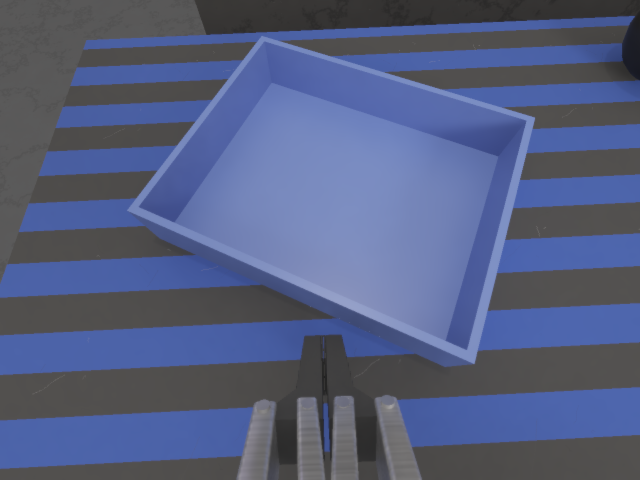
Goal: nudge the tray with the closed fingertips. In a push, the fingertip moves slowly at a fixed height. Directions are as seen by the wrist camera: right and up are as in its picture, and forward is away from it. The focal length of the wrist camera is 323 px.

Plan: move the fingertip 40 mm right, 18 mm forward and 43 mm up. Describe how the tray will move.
It slides, and turns counterclockwise by about 20° (seen from above).
